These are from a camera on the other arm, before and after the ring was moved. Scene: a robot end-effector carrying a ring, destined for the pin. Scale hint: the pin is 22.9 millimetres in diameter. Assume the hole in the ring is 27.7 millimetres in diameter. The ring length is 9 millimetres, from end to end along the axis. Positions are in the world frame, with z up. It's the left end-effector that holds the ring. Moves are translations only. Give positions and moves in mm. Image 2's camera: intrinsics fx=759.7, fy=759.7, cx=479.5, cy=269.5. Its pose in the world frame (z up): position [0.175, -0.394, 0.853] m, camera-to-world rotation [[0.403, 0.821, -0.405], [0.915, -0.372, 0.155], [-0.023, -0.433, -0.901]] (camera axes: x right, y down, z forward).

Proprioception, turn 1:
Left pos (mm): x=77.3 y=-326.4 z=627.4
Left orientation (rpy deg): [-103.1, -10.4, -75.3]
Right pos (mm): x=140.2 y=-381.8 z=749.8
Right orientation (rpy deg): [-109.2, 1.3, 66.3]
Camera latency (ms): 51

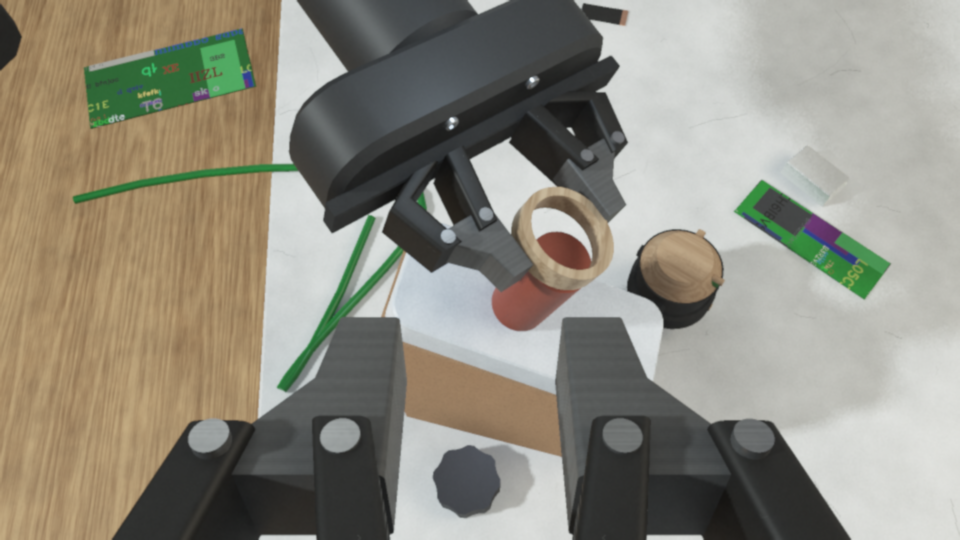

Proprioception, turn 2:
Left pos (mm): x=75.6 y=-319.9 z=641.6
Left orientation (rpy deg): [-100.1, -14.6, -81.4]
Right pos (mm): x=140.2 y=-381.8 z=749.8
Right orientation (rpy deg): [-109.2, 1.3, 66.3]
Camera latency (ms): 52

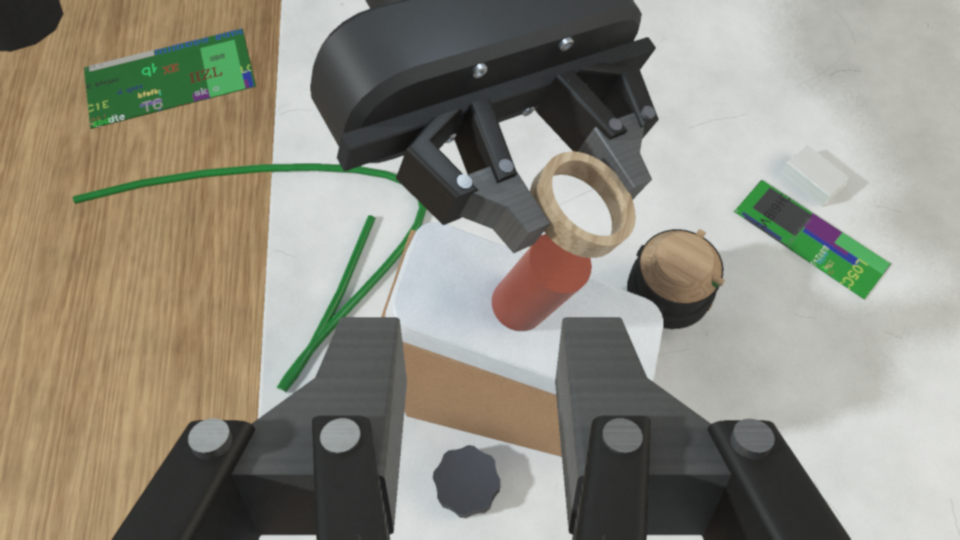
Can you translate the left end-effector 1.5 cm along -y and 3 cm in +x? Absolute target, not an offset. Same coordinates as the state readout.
x=105.6 y=-334.9 z=641.6

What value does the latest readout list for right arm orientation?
[-109.2, 1.3, 66.3]
